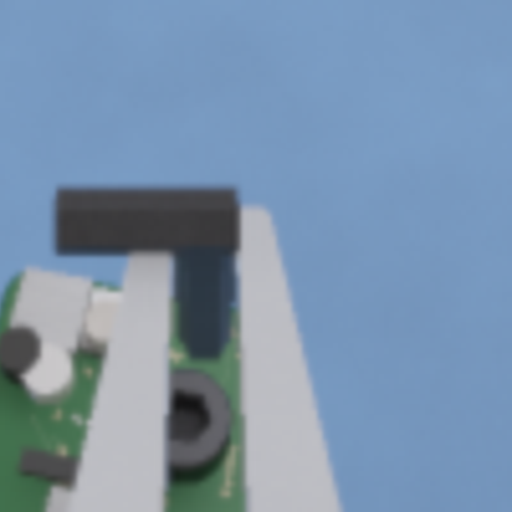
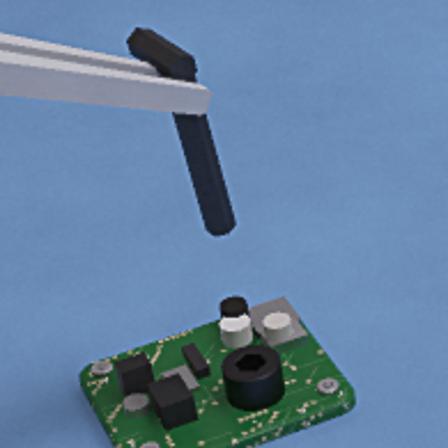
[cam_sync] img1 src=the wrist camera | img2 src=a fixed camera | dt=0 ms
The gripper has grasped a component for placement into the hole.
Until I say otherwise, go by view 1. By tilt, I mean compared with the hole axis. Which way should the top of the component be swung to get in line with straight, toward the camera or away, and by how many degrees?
Away from the camera, 5°
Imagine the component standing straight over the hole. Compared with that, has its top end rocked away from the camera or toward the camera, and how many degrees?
Toward the camera, 5 degrees.
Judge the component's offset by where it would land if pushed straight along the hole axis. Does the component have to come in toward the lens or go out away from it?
out
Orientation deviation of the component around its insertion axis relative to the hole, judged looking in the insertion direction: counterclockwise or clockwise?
counterclockwise
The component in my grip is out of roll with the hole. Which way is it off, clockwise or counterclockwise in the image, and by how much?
Counterclockwise, by 11°.
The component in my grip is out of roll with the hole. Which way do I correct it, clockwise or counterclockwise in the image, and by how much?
Clockwise, by 11°.
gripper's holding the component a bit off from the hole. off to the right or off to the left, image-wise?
to the right
